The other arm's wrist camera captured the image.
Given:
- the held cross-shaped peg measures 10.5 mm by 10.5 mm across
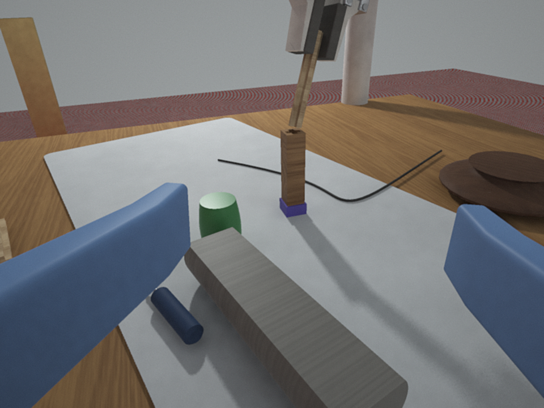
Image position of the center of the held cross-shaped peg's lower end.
x=294, y=126
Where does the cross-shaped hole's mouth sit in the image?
x=292, y=131
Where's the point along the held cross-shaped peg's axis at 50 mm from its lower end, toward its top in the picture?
x=309, y=61
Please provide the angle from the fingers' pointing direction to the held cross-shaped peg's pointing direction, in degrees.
0°
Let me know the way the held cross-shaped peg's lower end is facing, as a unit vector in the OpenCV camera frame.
[-0.21, 0.94, 0.25]
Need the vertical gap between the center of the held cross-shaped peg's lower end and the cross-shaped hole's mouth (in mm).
3.1 mm
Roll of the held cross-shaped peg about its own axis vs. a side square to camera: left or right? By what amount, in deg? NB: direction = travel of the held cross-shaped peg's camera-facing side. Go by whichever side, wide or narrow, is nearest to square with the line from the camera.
Unclear from this view: probably between 7° right and 42° right. A closer look or another angle would help.
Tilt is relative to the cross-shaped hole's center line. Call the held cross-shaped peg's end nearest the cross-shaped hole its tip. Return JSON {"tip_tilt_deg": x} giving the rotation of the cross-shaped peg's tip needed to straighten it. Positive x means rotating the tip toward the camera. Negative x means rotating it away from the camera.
{"tip_tilt_deg": -14}
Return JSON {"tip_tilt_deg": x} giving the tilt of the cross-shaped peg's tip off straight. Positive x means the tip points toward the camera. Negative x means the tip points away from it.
{"tip_tilt_deg": 14}
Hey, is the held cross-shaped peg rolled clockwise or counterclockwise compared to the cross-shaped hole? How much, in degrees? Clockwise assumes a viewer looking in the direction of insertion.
Can't tell exactly from this view: somewhere between 17° clockwise and 19° counterclockwise. I'd look again from closer, or from another side.
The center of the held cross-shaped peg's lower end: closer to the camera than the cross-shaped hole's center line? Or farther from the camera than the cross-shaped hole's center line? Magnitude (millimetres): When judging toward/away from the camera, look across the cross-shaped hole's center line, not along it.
Unclear from this view: somewhere between 3.0 mm closer and 8.0 mm farther. A closer look or another angle would help.
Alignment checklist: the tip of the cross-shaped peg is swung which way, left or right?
left
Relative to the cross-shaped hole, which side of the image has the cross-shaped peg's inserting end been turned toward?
Left
